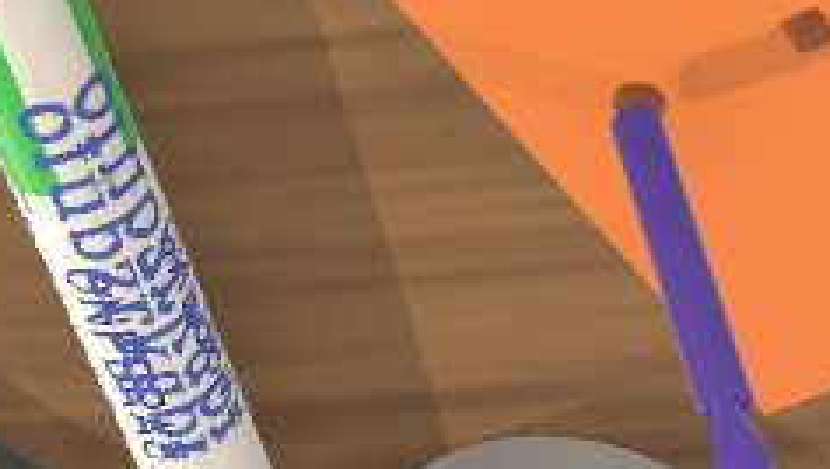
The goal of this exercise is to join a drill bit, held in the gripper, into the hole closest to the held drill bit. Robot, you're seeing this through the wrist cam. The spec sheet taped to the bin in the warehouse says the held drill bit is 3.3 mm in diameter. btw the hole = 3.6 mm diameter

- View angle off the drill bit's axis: 46 degrees
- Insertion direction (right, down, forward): [0.03, -0.73, 0.69]
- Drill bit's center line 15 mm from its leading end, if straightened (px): (603, 288)
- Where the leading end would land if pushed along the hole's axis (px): (638, 102)
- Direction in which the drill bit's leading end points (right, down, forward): [-0.30, -0.75, 0.59]
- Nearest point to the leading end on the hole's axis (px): (636, 119)
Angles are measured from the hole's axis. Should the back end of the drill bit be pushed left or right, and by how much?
Left, 20°
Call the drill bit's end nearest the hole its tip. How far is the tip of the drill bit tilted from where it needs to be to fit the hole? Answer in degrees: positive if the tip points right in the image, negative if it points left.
-20°
